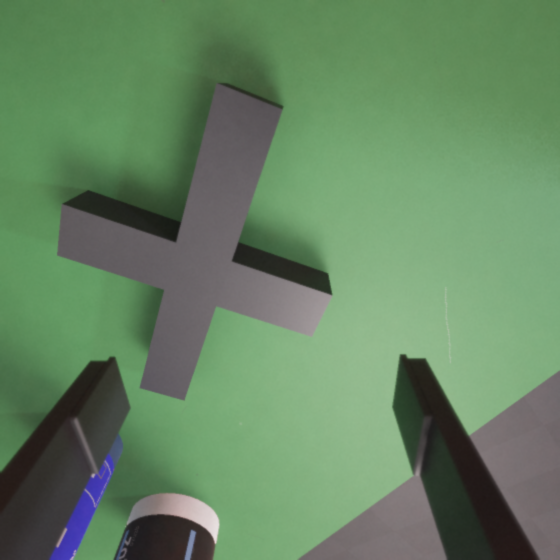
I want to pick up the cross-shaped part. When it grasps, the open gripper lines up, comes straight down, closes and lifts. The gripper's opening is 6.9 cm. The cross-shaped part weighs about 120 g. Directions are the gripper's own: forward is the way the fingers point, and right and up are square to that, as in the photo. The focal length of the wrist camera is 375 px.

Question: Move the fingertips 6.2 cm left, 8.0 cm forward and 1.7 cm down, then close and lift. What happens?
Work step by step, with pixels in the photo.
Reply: Open fingertips: [71, 290] and [216, 288]
Their height above the table: 1.5 cm
Way in: a finger hits the cross-shaped part at [213, 278].
Answer: A finger hits the cross-shaped part on the way in.

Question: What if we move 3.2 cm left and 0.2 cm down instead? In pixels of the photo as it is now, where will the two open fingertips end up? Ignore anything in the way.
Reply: [8, 388] and [269, 387]

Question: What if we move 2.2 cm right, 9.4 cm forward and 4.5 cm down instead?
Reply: [252, 321] and [384, 320]
